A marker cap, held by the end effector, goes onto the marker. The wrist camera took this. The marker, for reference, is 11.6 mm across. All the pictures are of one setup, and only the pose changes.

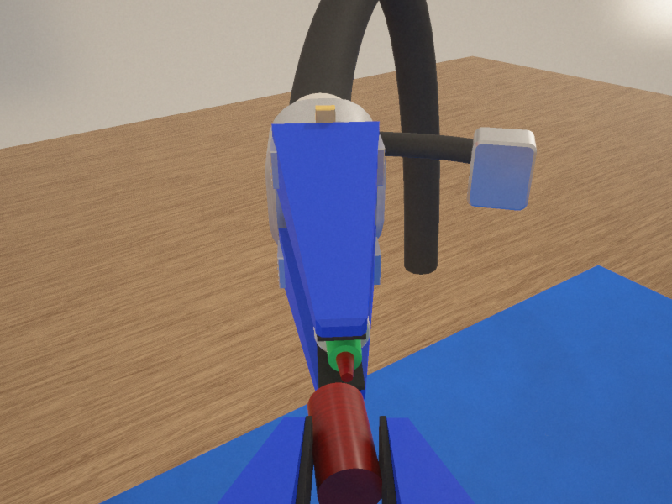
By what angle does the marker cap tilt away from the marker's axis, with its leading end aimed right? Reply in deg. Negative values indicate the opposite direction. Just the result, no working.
-4
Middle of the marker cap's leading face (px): (335, 404)
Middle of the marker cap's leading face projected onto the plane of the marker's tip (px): (334, 384)

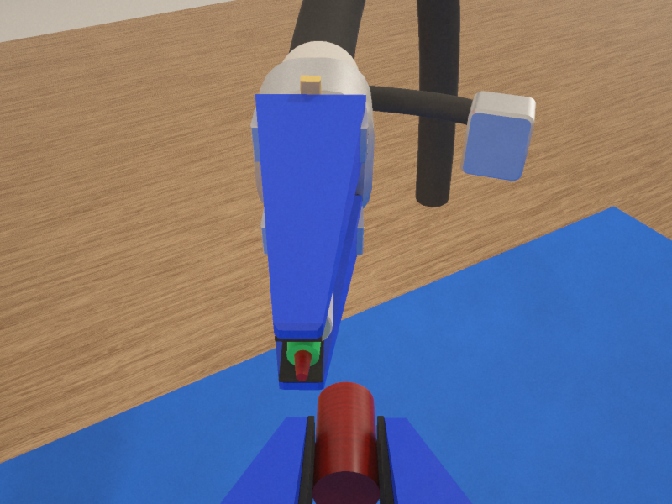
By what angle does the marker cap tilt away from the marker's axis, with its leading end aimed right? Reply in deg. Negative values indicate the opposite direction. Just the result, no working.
1
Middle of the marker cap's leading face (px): (345, 402)
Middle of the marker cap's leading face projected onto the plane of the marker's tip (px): (345, 363)

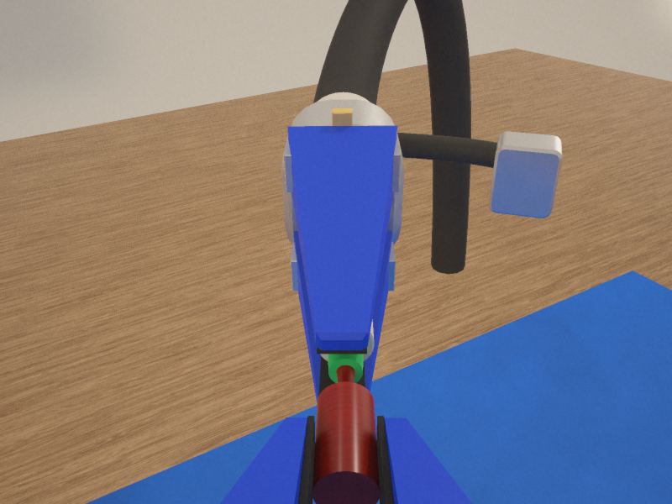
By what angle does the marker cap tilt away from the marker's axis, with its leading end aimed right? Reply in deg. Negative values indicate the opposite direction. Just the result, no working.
0
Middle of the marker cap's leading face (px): (345, 402)
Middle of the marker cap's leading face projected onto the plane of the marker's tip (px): (345, 392)

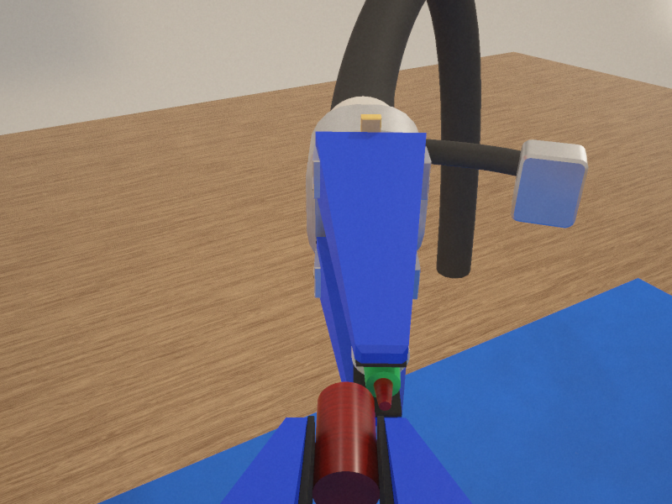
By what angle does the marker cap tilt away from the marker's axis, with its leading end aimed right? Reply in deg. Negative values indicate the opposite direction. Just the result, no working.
0
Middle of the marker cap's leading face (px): (345, 402)
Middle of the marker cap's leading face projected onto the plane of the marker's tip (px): (345, 402)

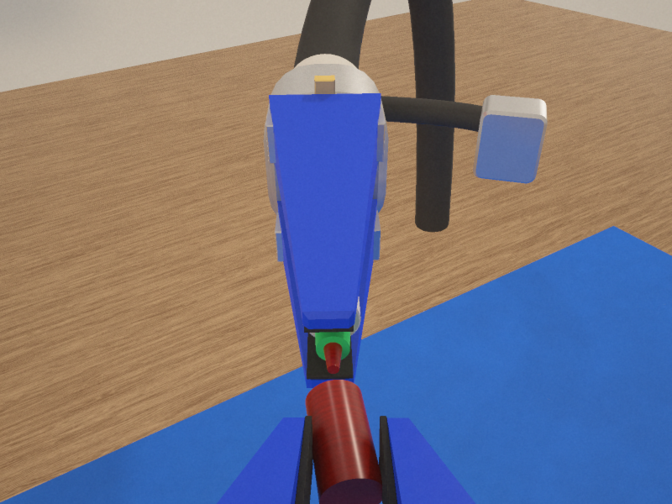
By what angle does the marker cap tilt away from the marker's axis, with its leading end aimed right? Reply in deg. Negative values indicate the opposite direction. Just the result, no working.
-8
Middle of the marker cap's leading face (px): (333, 398)
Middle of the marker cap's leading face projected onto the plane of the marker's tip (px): (333, 374)

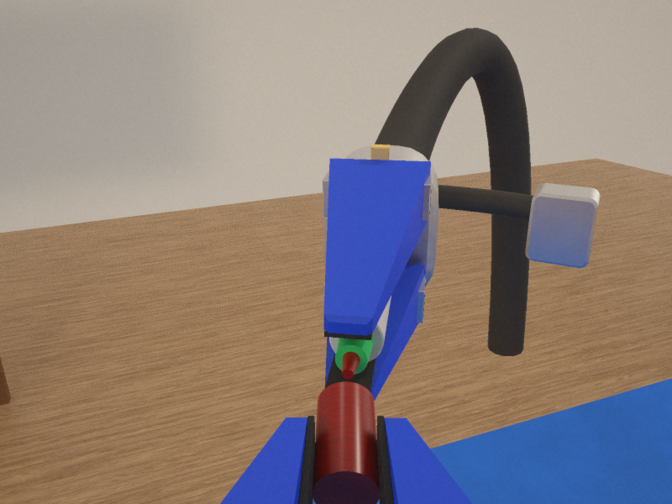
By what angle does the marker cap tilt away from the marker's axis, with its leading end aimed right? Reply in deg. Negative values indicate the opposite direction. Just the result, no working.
-10
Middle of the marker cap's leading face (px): (345, 402)
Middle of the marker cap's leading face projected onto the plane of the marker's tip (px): (351, 379)
